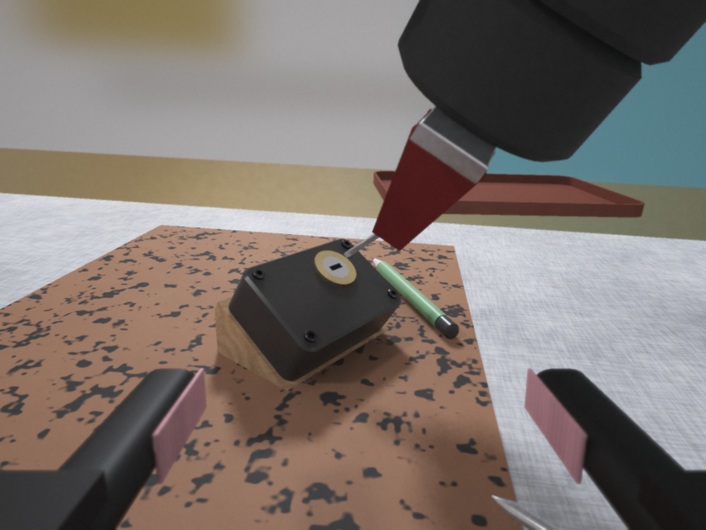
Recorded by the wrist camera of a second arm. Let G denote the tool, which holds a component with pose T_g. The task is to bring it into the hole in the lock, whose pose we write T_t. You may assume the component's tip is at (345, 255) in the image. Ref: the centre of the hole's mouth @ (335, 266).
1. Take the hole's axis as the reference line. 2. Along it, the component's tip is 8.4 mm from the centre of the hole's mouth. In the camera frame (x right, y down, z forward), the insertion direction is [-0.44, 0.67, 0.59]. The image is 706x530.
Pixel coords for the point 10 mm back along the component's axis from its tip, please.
(364, 242)
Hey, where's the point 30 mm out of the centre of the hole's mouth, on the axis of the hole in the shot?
(366, 216)
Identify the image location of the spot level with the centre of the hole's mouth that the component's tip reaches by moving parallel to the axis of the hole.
(337, 268)
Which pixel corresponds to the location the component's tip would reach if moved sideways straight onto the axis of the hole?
(344, 253)
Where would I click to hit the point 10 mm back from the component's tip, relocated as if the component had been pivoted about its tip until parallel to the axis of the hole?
(355, 238)
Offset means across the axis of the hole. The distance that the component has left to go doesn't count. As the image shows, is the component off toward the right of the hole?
Yes
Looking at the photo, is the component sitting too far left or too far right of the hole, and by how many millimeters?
Too far right, 1 mm
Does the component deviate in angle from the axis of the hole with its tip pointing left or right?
Left
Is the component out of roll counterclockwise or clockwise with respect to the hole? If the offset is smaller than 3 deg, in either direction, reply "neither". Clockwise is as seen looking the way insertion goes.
Counterclockwise
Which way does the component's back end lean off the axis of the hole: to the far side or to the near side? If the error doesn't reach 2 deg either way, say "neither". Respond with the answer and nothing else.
Far side
